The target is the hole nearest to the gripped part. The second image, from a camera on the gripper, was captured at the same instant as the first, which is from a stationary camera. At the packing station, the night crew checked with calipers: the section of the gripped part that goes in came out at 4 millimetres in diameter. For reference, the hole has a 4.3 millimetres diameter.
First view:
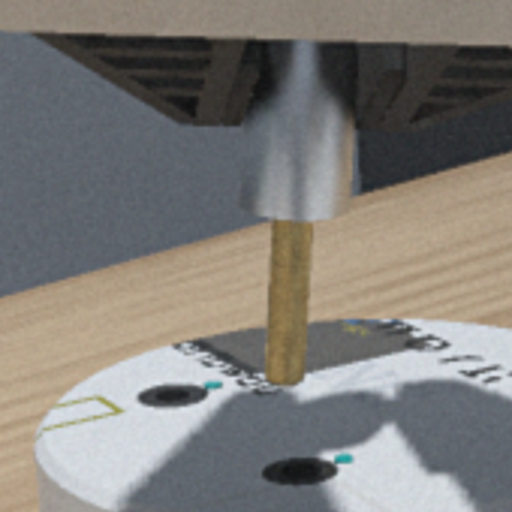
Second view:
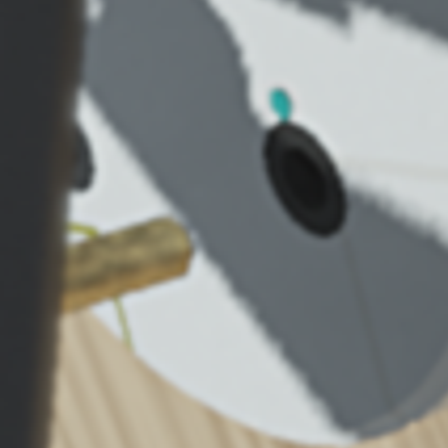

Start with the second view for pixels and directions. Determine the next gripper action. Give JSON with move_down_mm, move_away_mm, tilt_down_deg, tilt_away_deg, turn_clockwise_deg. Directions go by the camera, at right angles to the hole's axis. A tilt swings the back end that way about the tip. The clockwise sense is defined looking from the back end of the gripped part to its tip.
{"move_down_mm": -0.8, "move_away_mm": -0.7, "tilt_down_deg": 4, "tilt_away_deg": 4, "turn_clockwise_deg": 0}
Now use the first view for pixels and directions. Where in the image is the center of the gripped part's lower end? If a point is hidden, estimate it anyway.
(284, 382)
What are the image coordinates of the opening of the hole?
(300, 471)
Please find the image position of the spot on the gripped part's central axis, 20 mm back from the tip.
(294, 185)
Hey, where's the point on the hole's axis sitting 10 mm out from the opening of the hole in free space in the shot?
(294, 375)
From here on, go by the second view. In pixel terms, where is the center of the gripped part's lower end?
(179, 244)
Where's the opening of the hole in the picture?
(304, 178)
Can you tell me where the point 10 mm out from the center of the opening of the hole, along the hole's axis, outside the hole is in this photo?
(169, 233)
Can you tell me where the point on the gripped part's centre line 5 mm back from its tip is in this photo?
(110, 265)
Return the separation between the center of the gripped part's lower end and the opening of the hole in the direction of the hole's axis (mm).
9.4
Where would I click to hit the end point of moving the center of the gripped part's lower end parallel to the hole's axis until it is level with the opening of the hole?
(304, 193)
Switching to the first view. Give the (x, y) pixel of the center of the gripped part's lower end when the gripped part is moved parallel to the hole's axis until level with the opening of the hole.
(289, 472)
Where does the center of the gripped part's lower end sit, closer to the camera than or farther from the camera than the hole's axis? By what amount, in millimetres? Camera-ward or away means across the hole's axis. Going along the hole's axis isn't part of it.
0.1 mm closer
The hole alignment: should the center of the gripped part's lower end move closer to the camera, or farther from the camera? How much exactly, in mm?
0.1 mm farther
